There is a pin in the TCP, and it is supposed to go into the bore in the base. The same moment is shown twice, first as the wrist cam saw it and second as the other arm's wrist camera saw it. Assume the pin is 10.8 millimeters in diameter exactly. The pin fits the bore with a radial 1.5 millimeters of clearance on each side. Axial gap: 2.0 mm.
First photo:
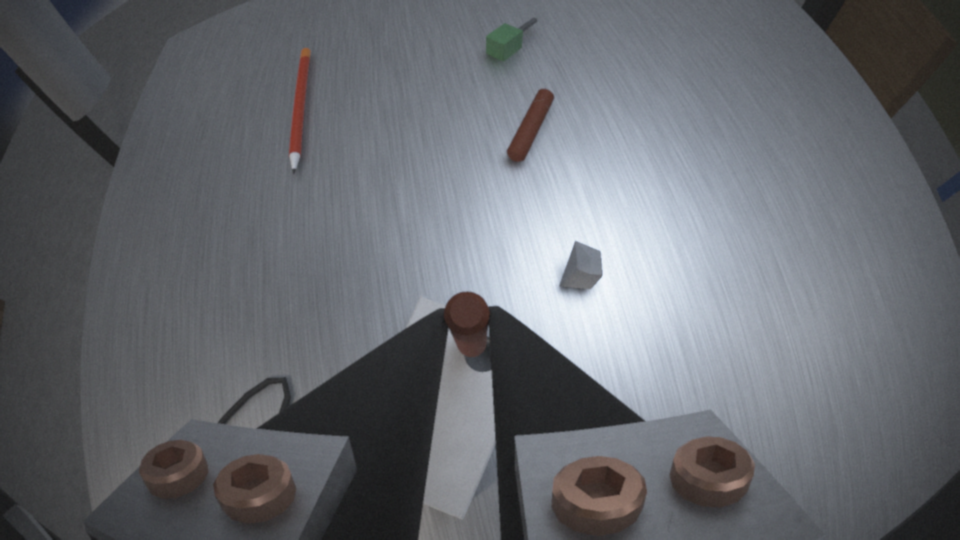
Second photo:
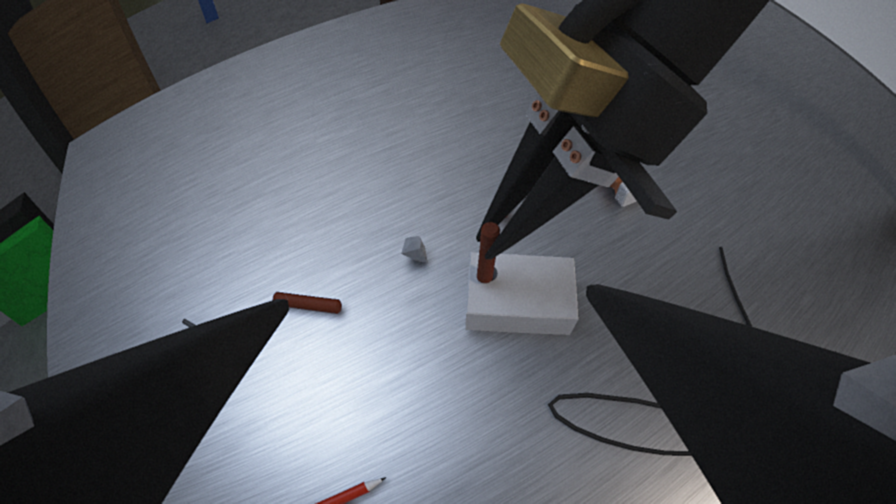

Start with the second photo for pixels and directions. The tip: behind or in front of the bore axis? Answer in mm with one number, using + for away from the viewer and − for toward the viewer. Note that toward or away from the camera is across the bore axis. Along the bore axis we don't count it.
-5.2
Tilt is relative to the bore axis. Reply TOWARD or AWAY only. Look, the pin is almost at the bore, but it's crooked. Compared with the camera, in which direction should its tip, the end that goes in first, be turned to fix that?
AWAY
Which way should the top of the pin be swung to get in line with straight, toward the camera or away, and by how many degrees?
Toward the camera, 1.7°
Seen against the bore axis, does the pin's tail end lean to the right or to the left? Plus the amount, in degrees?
right, 1.5 degrees
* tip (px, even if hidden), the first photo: (471, 342)
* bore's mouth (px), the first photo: (482, 353)
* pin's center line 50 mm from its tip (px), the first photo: (466, 314)
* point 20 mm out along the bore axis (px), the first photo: (481, 344)
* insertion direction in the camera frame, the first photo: [0.02, 0.35, 0.94]
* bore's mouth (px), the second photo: (487, 272)
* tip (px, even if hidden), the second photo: (484, 277)
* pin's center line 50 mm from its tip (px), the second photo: (490, 231)
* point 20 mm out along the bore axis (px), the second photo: (489, 256)
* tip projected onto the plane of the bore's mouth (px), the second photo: (484, 279)
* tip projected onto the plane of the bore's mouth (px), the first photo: (471, 343)
